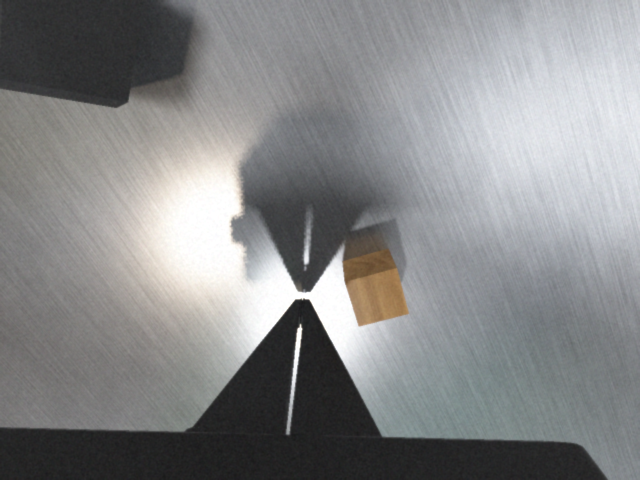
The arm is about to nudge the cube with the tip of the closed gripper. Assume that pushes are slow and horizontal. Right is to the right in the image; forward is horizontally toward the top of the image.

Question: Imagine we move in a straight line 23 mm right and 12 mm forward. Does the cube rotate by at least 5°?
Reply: Yes.
